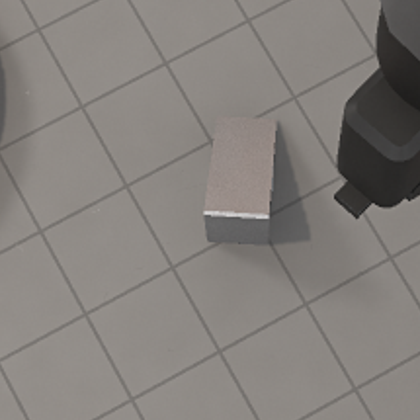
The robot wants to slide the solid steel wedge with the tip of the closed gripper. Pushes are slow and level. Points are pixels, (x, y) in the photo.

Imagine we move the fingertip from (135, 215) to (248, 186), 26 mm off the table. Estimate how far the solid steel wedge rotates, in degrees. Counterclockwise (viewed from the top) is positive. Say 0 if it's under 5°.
42
